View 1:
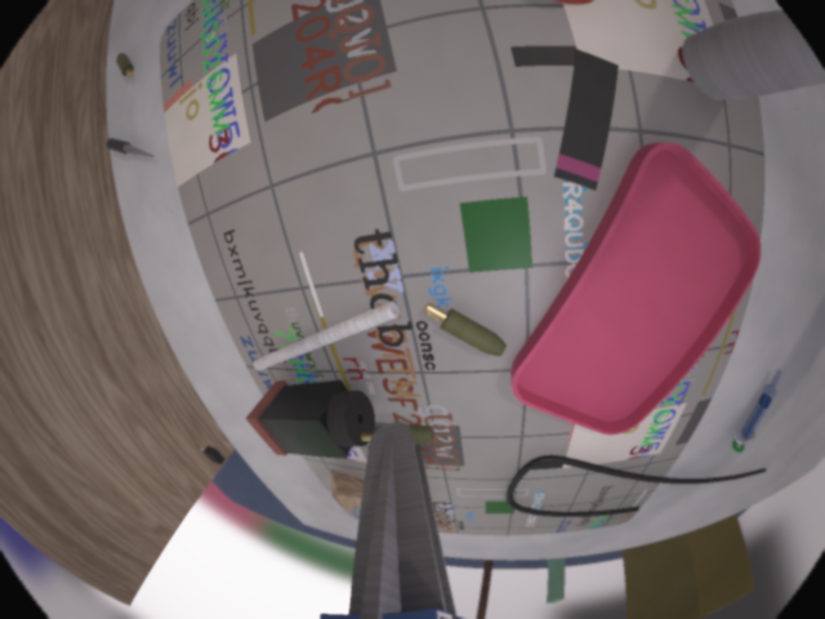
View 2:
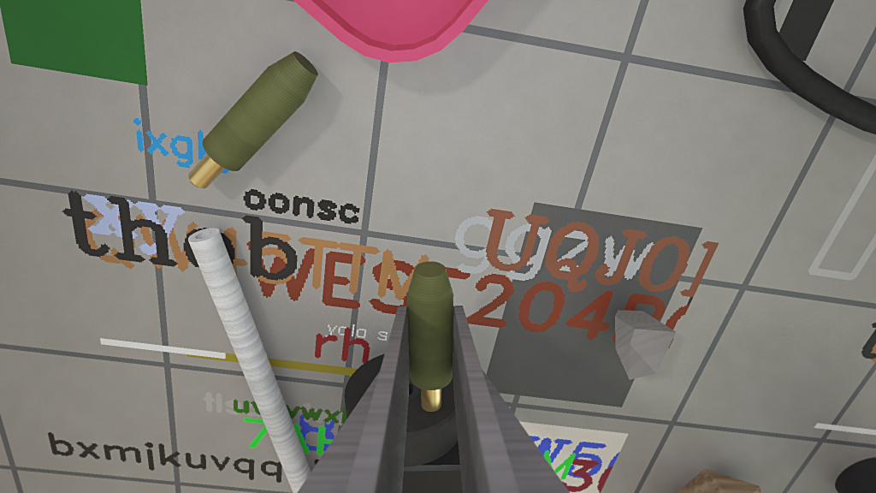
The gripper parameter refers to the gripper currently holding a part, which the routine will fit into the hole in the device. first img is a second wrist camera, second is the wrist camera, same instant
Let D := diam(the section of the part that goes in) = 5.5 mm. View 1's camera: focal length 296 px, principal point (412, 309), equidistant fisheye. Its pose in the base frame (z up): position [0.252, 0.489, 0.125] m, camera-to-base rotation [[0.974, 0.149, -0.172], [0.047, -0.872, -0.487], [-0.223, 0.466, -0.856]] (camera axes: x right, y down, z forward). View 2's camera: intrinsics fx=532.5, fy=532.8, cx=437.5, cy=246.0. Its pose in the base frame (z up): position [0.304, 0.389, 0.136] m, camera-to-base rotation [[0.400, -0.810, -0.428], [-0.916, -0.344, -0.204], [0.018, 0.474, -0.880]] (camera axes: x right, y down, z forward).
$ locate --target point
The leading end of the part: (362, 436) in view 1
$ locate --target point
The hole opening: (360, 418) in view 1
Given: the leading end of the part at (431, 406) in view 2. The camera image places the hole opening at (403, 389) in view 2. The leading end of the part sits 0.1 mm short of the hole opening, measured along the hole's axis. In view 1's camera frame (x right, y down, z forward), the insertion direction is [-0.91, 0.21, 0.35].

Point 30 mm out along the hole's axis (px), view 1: (406, 416)
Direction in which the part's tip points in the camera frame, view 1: [-0.91, 0.21, 0.35]
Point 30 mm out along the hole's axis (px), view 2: (399, 300)
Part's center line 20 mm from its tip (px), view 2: (430, 347)
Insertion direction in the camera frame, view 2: [0.00, 0.88, 0.47]
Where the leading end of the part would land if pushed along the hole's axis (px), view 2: (431, 406)
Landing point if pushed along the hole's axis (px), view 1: (362, 436)
